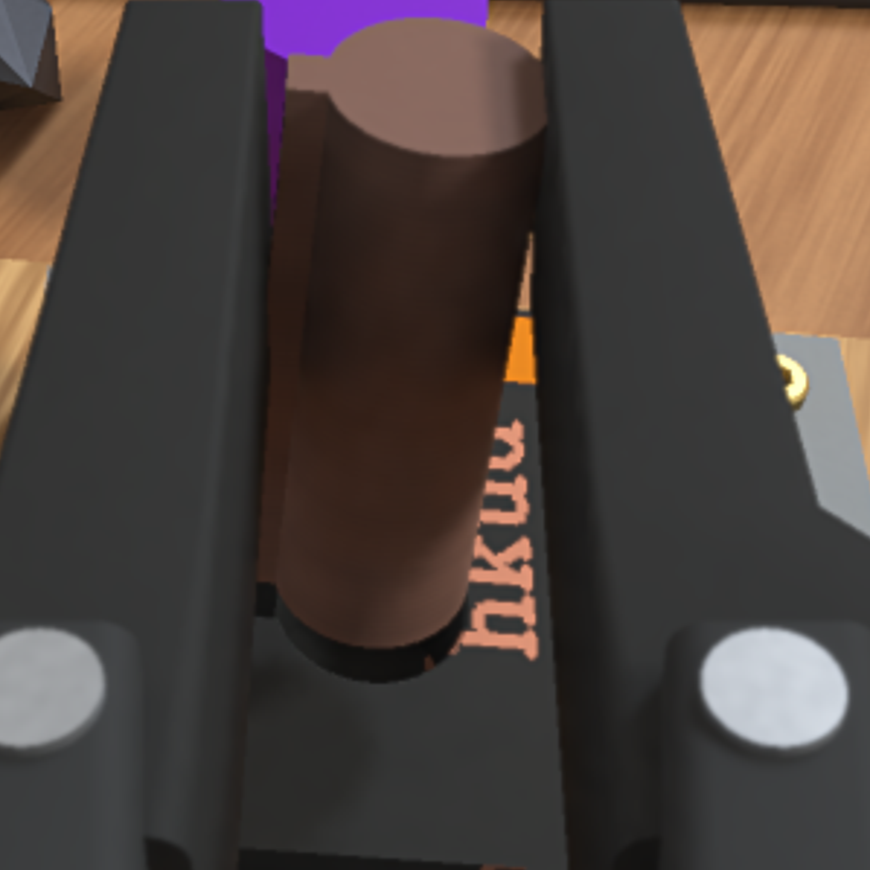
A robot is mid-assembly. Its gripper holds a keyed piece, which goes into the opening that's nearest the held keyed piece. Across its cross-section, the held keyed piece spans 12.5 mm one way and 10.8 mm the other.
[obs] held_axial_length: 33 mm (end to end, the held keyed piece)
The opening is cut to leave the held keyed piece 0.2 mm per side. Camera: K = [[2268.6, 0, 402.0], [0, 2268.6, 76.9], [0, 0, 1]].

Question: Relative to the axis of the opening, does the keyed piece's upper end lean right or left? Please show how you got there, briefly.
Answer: Tip at x=370, y=570
30 mm back along its center line: x=432, y=141
If it were straight, that would be at x=451, y=162
The difference has a component of 23.2 px left
At about 21.18 px/mm, that's 23.2 / 21.18 = 1.1 mm
Its upper end leans asin(1.1 / 30) = 2° that way, so its tip points right
So: Left

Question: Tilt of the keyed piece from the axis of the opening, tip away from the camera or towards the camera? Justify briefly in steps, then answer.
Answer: If it were straight, the keyed piece would be seen about 39° from end-on
It's seen about 42° from end-on
Its upper end leans 42 - 39 = 3° away from the camera, so its tip points towards the camera
So: Towards

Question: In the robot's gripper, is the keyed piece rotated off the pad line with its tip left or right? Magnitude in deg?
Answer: 6° left

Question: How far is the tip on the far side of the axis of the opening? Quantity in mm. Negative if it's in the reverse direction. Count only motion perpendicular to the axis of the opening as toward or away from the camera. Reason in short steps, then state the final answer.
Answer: Tip at x=370, y=570, opening at x=371, y=601
Gap along the axis ≈ 8.3 mm
Pushed straight in, it lands at x=352, y=662
Its miss has a component of 63.6 px towards the camera
Scale that way ≈ 13.92 px/mm
Offset = 63.6 / 13.92 = 4.6 mm
So: -4.6

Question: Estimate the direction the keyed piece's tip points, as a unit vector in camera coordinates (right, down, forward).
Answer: [-0.11, 0.80, 0.58]

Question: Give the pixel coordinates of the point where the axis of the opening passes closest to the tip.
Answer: x=389, y=509
